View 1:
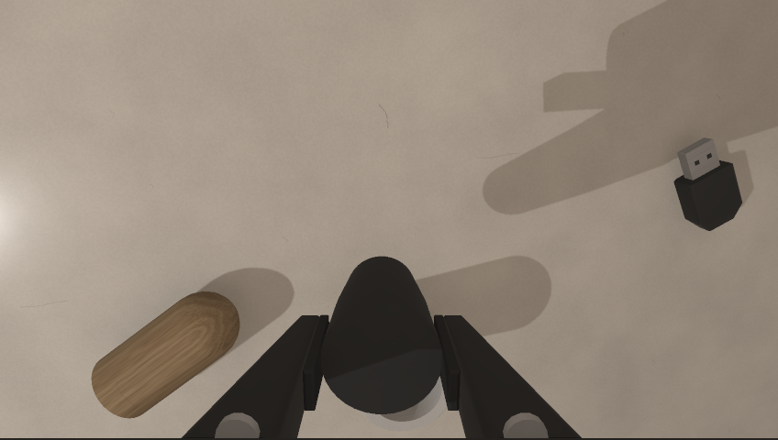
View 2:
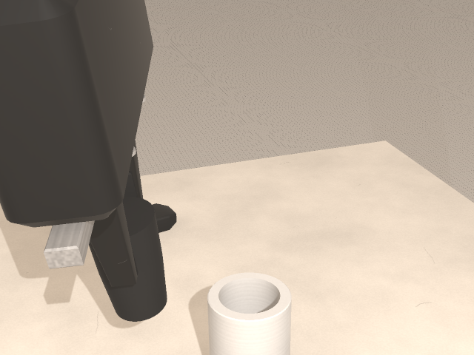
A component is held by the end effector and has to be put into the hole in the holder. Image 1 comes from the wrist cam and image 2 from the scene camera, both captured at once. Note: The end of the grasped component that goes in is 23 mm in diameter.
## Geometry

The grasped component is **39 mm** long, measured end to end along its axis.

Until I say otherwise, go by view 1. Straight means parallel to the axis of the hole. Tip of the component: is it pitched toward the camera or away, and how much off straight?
Away, 8°
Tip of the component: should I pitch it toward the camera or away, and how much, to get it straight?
Toward, 8°
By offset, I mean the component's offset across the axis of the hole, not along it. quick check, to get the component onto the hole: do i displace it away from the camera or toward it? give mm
away from the camera, 40.9 mm
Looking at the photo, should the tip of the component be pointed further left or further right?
It should be pointed further left.
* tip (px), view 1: (381, 288)
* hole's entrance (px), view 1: (406, 392)
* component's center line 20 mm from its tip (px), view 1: (381, 319)
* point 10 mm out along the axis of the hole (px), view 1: (413, 414)
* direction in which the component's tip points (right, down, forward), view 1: [0.00, -0.20, 0.98]
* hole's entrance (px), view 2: (249, 295)
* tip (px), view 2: (141, 302)
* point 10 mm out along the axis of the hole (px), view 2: (249, 272)
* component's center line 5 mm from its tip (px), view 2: (138, 292)
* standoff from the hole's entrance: 4.1 mm
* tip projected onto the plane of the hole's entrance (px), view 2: (141, 311)
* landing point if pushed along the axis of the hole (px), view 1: (379, 282)
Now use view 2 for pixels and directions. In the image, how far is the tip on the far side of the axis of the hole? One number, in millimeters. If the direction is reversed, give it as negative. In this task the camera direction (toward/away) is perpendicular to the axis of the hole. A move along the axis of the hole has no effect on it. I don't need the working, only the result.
-6.6
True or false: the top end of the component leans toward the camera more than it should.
True
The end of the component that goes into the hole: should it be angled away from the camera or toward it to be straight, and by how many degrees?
Toward the camera, 7°
